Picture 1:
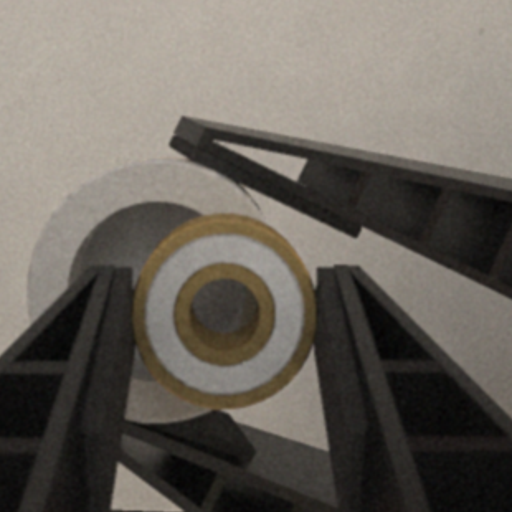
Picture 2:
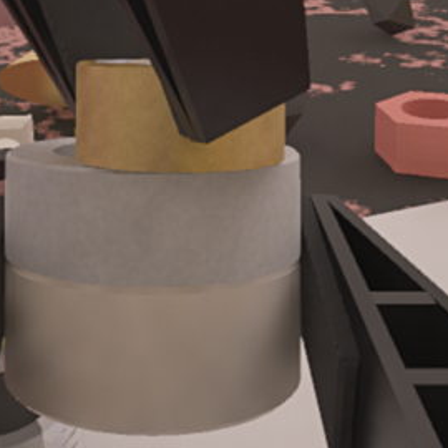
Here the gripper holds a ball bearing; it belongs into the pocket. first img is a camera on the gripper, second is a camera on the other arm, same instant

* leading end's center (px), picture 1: (224, 299)
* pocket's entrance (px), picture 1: (156, 290)
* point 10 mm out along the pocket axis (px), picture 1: (149, 305)
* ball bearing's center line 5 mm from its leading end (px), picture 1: (224, 307)
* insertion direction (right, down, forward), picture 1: [-0.01, 0.07, 1.00]
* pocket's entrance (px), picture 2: (152, 149)
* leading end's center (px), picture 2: (179, 157)
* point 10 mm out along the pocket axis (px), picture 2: (152, 56)
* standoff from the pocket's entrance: 0.1 mm
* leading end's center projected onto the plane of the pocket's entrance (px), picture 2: (179, 158)
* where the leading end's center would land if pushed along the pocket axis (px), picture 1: (224, 299)

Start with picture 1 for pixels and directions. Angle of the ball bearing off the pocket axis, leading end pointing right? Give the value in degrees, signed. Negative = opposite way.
0

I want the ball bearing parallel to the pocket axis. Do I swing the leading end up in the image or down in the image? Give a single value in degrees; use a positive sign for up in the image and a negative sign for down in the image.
0

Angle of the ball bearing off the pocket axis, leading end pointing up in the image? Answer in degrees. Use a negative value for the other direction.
0

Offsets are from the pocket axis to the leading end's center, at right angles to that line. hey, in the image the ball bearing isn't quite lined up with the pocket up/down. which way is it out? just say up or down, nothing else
down

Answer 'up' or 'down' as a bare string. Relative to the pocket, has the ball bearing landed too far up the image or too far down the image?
down

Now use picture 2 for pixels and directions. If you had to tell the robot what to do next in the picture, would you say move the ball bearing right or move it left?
I'd say move it left.

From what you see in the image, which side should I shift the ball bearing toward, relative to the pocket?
The left
